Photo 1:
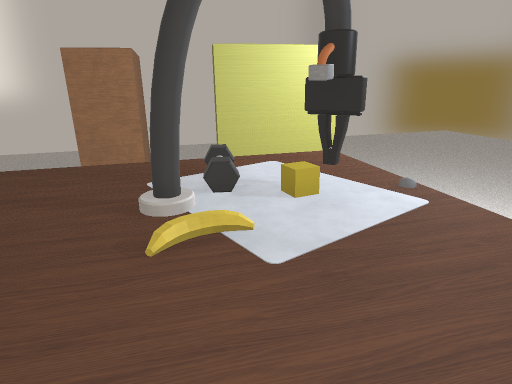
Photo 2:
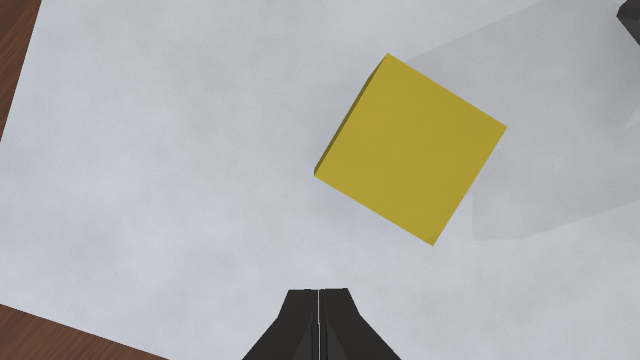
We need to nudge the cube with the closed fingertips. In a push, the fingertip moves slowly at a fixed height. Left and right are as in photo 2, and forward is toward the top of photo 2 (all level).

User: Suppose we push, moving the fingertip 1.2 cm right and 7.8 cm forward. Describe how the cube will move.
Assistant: It slides, and turns clockwise by about 50° (seen from above).

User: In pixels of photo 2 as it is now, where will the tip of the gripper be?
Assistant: (350, 113)

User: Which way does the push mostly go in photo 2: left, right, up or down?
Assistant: up

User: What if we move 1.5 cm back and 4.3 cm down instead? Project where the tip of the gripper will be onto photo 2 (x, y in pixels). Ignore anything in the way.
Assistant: (318, 310)

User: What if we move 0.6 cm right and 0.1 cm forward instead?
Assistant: (335, 314)

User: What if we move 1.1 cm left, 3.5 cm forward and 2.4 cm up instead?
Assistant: (284, 242)

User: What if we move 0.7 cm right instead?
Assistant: (337, 318)
